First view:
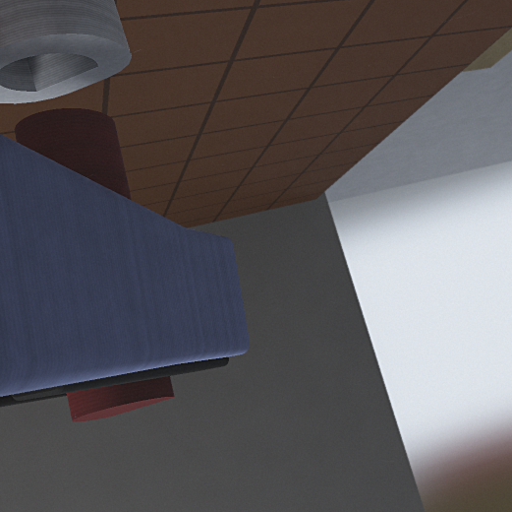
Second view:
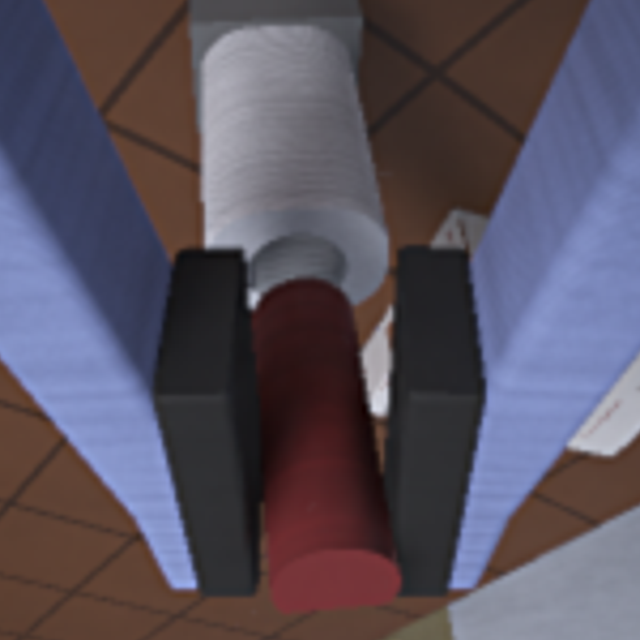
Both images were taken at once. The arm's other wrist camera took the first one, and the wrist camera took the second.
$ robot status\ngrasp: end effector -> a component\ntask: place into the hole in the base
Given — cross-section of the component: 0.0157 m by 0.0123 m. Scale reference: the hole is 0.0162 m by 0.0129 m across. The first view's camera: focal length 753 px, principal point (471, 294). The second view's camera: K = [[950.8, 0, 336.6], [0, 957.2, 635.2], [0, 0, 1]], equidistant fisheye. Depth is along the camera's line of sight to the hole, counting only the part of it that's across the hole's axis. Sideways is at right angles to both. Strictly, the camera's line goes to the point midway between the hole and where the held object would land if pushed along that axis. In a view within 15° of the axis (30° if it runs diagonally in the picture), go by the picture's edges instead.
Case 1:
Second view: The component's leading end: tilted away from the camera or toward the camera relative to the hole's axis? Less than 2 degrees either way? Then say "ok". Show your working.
Leading end at (302, 317)
30 mm back along its center line: (320, 463)
If it were straight, that would be at (320, 483)
The difference has a component of 17.8 px toward the camera
At about 4.01 px/mm, that's 17.8 / 4.01 = 4.4 mm
Its tail end leans asin(4.4 / 30) = 8° that way, so its leading end points away from the camera
Answer: away
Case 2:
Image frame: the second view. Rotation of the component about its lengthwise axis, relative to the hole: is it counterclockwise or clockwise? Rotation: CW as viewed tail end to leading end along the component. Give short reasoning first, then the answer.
Across its leading end, its midline runs from (251, 322) to (353, 313)
Matched to the hole, that would run from (251, 320) to (353, 315)
So it's rolled about 2° counterclockwise
Answer: counterclockwise
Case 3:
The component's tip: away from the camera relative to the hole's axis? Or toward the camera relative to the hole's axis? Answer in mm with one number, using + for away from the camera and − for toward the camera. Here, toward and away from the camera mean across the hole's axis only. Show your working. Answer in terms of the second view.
The second view: leading end at (302, 317), hole at (297, 271)
The first view: leading end at (66, 128), hole at (48, 73)
Let g be the gap along the axis, d the offset away from the second view's camera, and s the offset to the right in the second view
s ≈ 0.0 mm
In the second view it looks 7.2 mm out along the axis: 0.71 g + 0.7 d = 7.2
In the first view it looks 0.1 mm across the axis (right is positive): 0.64 d + 0.77 s = 0.1
Solving: g = 10.0 mm, d = 0.2 mm
Answer: 0.2
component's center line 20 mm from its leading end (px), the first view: (89, 237)
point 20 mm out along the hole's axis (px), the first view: (83, 183)
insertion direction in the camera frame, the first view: [-0.30, -0.95, -0.01]
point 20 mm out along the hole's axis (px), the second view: (308, 367)
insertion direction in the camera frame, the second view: [-0.10, -0.92, 0.38]
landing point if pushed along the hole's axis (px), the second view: (297, 271)
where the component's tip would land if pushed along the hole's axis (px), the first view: (48, 73)
